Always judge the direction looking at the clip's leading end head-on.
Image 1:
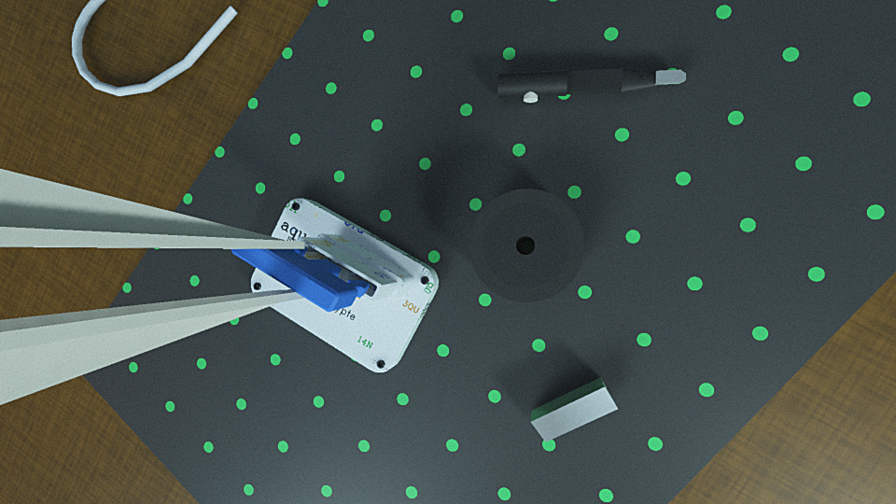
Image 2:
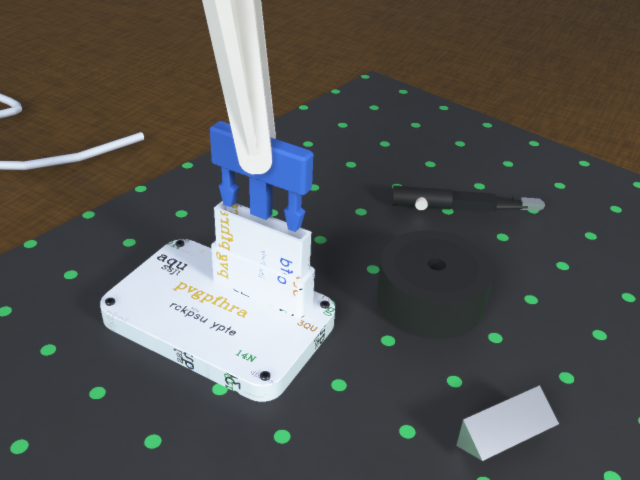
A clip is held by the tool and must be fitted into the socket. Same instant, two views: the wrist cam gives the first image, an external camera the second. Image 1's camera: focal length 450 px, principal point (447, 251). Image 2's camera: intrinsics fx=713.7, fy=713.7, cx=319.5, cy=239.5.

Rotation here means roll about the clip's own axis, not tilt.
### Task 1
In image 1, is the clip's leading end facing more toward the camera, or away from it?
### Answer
Away
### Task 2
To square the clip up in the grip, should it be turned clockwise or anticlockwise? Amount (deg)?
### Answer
Clockwise, 28°
